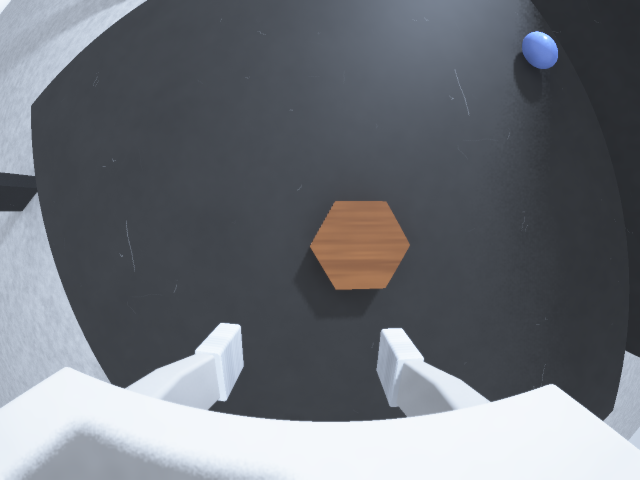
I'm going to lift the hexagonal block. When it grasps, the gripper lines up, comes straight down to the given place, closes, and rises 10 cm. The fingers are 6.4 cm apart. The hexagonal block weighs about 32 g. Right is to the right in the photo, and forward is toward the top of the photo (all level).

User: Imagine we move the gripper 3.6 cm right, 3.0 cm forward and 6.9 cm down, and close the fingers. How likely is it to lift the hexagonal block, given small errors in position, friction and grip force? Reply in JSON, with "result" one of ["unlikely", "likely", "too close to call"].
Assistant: {"result": "unlikely"}

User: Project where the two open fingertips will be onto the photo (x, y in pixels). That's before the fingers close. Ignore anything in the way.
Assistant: [319, 262] and [409, 264]

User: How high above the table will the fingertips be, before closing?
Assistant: 1.0 cm

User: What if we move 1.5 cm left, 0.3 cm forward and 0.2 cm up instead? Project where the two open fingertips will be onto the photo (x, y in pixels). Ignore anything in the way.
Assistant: [210, 340] and [346, 349]

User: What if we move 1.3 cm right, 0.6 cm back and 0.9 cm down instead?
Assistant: [273, 351] and [399, 351]

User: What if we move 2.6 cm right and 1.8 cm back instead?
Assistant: [297, 381] and [423, 378]

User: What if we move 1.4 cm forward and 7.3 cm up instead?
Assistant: [160, 426] and [444, 439]

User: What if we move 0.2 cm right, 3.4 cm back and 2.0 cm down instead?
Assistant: [259, 383] and [369, 385]

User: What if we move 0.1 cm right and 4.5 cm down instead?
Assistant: [263, 315] and [366, 318]

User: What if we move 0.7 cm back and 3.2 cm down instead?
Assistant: [257, 333] and [366, 336]

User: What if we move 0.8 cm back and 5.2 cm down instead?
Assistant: [263, 323] and [361, 326]
